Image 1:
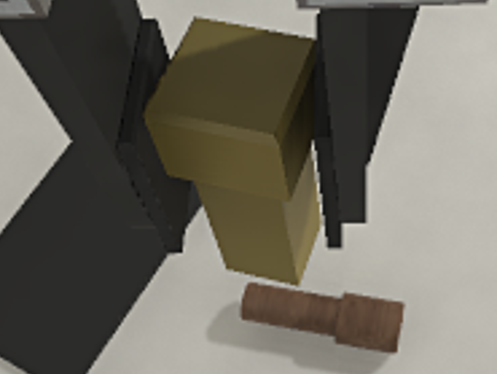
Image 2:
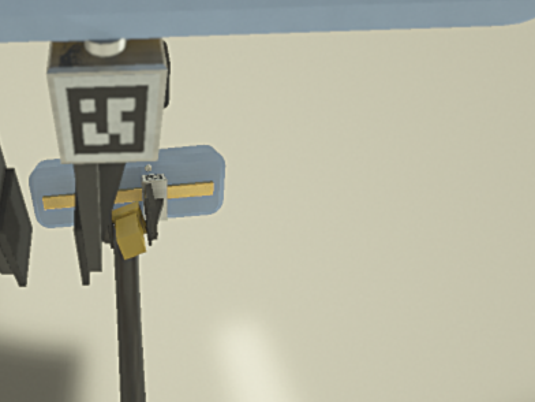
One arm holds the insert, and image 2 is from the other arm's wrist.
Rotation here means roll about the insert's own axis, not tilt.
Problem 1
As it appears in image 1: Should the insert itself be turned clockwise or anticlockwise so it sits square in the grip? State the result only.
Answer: anticlockwise

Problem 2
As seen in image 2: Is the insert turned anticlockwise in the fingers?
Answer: yes
